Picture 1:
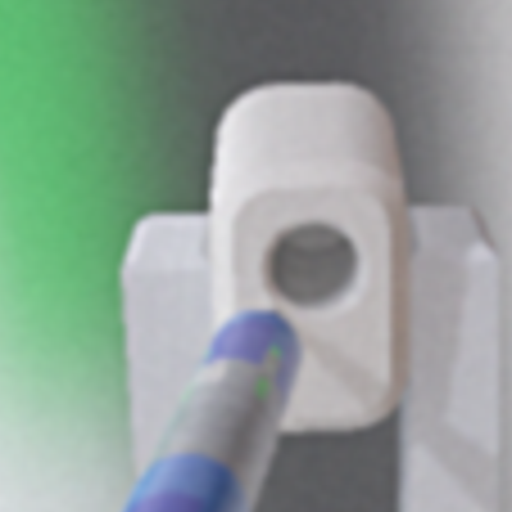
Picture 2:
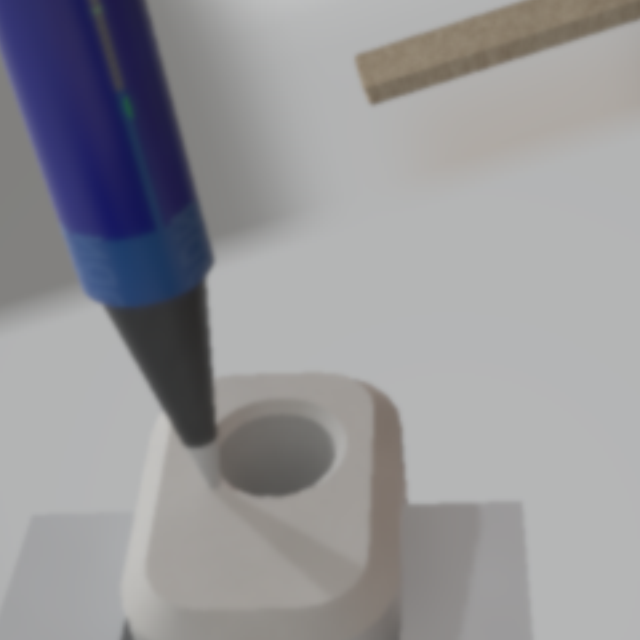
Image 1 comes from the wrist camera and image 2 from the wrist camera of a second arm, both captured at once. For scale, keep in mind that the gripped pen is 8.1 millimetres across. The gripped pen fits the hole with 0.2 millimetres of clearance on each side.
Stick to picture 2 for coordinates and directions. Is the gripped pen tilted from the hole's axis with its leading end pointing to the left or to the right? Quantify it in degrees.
Right, 3 degrees
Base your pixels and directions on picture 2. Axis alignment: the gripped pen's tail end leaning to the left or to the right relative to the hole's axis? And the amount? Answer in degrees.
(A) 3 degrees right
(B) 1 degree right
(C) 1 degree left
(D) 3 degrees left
D
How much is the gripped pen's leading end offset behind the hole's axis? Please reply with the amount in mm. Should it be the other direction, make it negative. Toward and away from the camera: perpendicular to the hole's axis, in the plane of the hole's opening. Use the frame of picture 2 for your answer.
-3.0
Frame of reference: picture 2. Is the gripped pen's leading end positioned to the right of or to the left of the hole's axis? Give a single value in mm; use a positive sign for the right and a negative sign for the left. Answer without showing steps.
-4.7
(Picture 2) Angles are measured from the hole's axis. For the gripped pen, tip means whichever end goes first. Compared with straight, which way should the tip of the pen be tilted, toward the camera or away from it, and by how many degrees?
Away from the camera, 7°
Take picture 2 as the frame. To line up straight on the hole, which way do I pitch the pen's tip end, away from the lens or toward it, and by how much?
Away from the lens, 7°
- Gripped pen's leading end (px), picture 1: (275, 312)
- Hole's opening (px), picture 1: (315, 269)
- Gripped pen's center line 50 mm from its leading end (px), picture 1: (212, 457)
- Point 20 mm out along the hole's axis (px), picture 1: (318, 339)
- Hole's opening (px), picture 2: (275, 446)
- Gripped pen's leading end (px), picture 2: (214, 486)
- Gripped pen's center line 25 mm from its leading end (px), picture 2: (110, 146)
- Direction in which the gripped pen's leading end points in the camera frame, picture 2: [0.11, 0.73, 0.68]
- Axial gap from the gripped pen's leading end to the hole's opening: 0.2 mm
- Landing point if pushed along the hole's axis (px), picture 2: (214, 488)
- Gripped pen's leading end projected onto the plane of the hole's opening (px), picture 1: (275, 312)
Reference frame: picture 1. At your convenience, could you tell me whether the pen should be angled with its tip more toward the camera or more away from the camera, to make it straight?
Toward
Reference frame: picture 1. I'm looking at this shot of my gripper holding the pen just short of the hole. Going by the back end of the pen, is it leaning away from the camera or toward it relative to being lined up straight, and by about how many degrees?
Toward the camera, 6°
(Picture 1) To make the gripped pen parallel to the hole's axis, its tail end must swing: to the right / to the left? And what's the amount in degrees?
Right, 5 degrees
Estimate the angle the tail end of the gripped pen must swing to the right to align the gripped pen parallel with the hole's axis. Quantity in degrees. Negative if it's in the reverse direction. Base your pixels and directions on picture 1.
5
